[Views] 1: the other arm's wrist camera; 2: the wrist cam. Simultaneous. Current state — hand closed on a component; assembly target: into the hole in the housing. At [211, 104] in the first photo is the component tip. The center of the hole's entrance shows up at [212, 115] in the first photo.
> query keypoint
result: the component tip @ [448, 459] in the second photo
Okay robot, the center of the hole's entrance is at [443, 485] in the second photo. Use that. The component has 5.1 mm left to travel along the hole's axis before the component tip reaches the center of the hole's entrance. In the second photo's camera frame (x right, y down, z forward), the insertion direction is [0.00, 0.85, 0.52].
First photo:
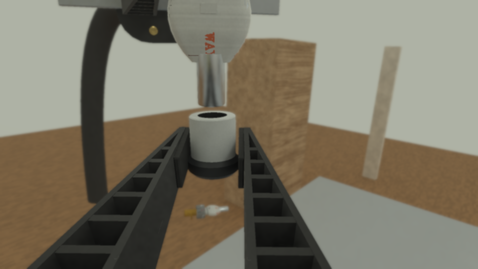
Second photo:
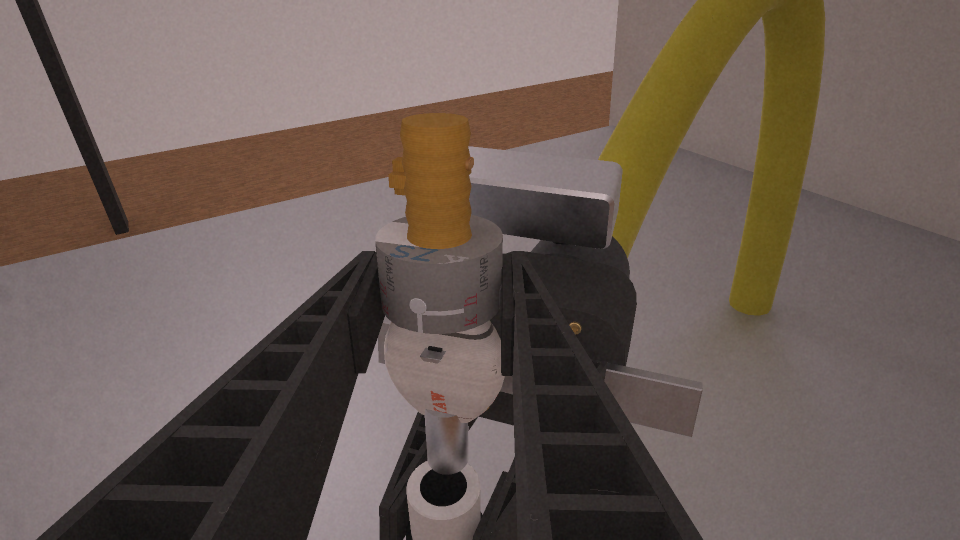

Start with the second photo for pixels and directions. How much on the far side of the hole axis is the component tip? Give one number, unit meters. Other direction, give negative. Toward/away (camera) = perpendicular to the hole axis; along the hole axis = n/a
0.0038

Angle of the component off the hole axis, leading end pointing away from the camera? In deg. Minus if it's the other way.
-4

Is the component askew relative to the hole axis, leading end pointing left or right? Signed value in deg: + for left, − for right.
1

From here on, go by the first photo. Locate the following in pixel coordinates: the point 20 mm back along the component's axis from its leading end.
[210, 49]

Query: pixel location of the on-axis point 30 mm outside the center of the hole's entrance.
[209, 35]

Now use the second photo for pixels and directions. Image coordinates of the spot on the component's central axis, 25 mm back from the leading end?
[445, 380]

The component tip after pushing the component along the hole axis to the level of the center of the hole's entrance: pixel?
[448, 472]

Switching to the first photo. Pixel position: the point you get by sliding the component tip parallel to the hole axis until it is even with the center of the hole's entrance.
[211, 117]

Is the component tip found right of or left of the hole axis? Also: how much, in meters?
left, 0.0002 m

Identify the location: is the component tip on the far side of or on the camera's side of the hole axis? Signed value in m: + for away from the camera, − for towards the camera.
-0.0041

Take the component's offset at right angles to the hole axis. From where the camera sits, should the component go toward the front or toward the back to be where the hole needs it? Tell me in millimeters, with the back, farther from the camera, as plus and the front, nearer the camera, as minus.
+4.1 mm
